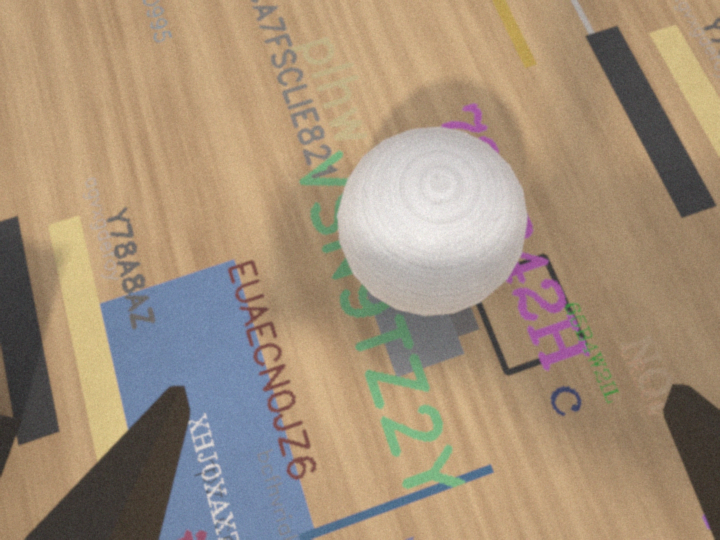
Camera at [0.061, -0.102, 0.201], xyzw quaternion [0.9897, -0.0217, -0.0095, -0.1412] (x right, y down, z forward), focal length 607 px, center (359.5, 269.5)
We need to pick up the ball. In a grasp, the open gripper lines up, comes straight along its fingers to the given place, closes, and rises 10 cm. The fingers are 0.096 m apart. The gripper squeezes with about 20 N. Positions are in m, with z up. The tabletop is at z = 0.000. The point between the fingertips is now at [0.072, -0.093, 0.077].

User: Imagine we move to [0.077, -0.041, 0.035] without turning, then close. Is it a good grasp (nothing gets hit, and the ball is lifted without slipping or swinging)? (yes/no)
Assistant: yes
